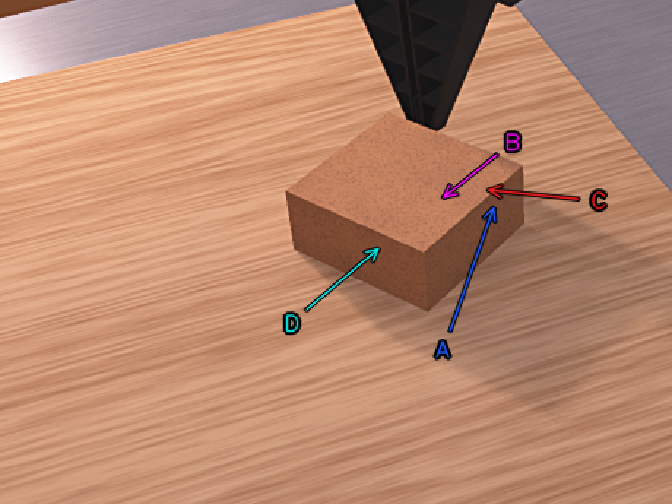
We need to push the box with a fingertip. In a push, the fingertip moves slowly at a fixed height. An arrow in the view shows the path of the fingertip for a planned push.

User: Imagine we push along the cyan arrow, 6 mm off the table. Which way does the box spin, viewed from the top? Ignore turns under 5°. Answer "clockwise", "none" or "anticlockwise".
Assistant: none
